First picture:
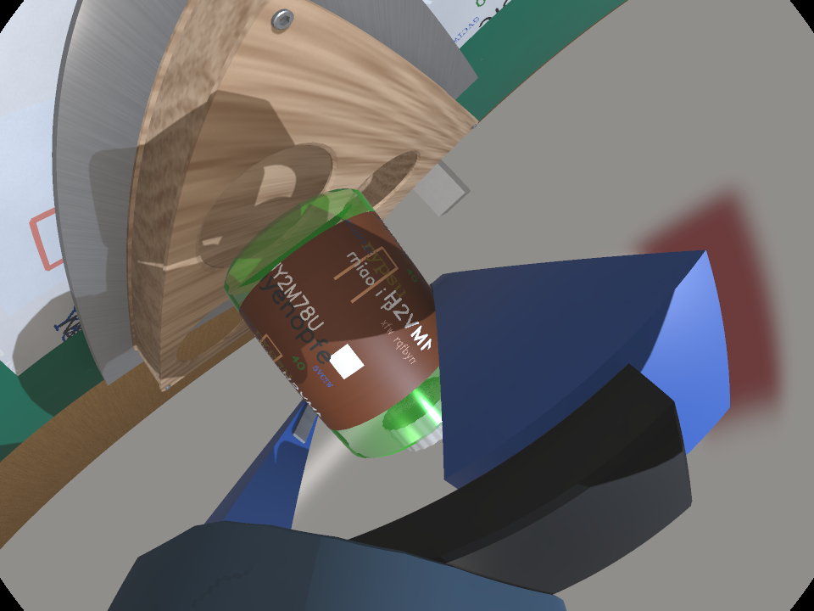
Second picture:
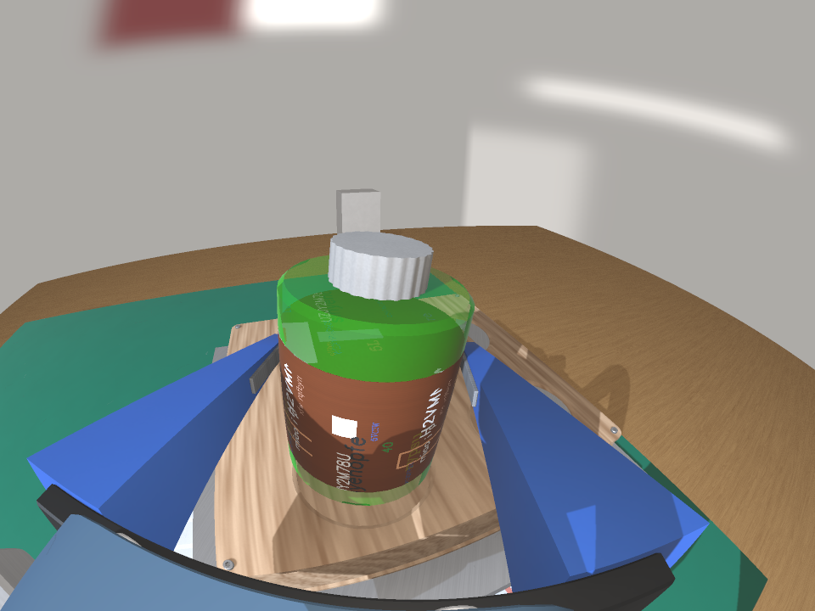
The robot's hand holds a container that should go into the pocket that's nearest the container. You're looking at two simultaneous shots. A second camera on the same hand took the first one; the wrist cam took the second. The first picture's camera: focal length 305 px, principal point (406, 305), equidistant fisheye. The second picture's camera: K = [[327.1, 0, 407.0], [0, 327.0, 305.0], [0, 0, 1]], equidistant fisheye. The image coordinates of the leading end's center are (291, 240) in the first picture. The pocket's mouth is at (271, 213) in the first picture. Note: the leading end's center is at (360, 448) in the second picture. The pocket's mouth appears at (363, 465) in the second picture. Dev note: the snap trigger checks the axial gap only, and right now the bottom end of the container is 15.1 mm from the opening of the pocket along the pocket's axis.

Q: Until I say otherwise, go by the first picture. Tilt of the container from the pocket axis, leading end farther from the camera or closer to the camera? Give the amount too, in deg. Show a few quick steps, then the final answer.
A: If it were straight, the container would be seen about 70° from end-on
It's seen about 74° from end-on
Its tail end leans 74 - 70 = 4° farther from the camera, so its leading end points closer to the camera
Answer: closer, 4°

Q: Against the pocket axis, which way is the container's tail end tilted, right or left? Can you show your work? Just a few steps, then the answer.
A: Leading end at (291, 240)
50 mm back along its center line: (371, 348)
If it were straight, that would be at (381, 342)
The difference has a component of 12.1 px left
At about 2.73 px/mm, that's 12.1 / 2.73 = 4.4 mm
Its tail end leans asin(4.4 / 50) = 5° that way, so its leading end points right
Answer: left

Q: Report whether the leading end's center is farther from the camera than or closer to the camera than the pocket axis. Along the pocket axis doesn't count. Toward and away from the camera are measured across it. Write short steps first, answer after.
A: The first picture: leading end at (291, 240), pocket at (271, 213)
The second picture: leading end at (360, 448), pocket at (363, 465)
Let g be the gap along the axis, d the offset away from the first picture's camera, and s the offset to the right in the first picture
s ≈ -0.5 mm
In the first picture it looks 13.0 mm out along the axis: 0.9 g + 0.45 d = 13.0
In the second picture it looks -0.2 mm across the axis (right is positive): 0.51 d - 0.86 s = -0.2
Solving: g = 15.1 mm, d = -1.2 mm
Answer: closer

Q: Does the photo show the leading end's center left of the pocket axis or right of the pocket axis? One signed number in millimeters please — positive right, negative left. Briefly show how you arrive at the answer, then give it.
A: Leading end at (291, 240), pocket at (271, 213)
Gap along the axis ≈ 15.1 mm
Pushed straight in, it lands at (269, 212)
Its miss has a component of 1.3 px left
Scale that way ≈ 2.6 px/mm
Offset = 1.3 / 2.6 = 0.5 mm
Answer: -0.5

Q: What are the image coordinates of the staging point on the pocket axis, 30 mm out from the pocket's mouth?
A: (318, 269)

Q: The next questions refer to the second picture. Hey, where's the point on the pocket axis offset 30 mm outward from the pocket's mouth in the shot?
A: (359, 423)

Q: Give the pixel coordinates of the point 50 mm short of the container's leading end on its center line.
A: (369, 353)

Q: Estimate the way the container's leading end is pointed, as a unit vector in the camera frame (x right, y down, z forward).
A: [-0.14, 0.91, 0.40]

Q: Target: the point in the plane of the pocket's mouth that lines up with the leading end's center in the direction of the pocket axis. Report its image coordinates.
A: (362, 467)

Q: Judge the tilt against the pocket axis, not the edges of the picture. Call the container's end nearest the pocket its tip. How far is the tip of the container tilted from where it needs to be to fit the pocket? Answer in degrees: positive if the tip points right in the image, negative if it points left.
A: -7°

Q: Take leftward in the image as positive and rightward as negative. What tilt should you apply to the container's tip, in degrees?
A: -7°
